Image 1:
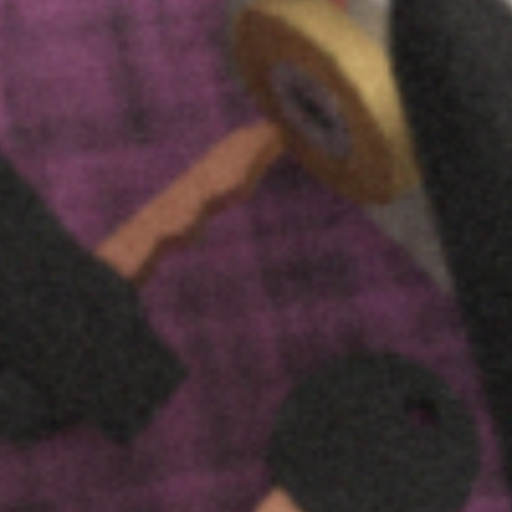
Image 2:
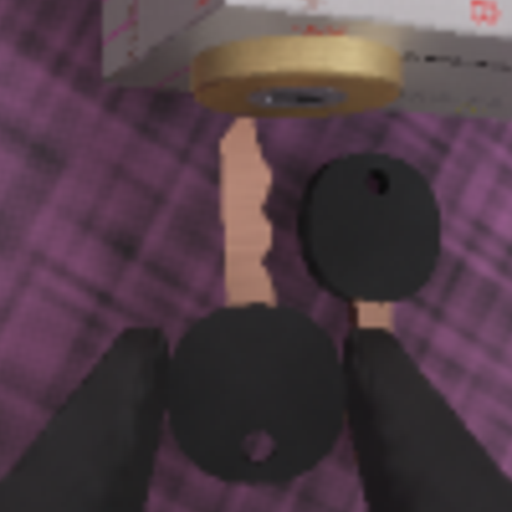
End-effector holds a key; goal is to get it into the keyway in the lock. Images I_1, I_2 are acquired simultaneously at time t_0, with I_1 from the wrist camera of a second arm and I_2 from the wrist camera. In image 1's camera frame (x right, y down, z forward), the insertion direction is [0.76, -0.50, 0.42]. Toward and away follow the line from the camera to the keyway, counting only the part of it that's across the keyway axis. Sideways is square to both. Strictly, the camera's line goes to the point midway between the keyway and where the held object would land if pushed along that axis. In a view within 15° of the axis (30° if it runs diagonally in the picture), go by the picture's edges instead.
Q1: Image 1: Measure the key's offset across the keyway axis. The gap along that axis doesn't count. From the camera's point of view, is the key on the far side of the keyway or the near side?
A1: The far side
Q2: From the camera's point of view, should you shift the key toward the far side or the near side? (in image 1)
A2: The near side
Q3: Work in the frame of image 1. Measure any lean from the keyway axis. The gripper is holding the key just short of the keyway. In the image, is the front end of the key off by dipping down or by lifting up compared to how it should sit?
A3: up
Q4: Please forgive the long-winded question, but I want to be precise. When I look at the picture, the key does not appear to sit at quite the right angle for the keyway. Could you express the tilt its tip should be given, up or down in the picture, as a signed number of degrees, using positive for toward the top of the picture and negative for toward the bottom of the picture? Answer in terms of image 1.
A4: -3.6°
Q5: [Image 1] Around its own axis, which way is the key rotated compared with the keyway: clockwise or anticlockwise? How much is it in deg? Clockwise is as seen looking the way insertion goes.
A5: Can't tell exactly from this view: somewhere between 16.0° anticlockwise and 48.0° anticlockwise. I'd look again from closer, or from another side.
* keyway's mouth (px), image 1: (311, 109)
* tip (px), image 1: (276, 134)
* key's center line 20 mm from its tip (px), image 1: (138, 254)
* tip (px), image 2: (245, 119)
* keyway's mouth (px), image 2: (297, 97)
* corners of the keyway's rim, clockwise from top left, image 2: (267, 98), (278, 92), (327, 97), (315, 102)
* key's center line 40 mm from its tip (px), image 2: (257, 438)
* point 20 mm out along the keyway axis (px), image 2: (300, 260)
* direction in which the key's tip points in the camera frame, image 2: [-0.04, -1.00, 0.08]
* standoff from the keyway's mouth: 0.0014 m
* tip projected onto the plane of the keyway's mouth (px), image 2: (245, 108)
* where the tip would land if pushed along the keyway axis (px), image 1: (285, 127)
